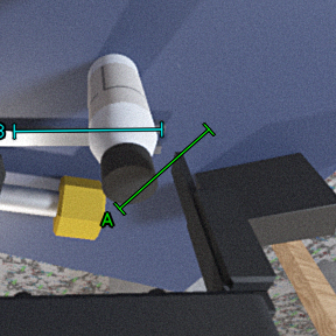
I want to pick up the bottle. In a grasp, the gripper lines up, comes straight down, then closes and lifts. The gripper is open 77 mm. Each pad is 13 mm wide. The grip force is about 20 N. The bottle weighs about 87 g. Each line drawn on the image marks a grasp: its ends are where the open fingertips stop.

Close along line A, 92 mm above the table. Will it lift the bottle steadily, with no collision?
No
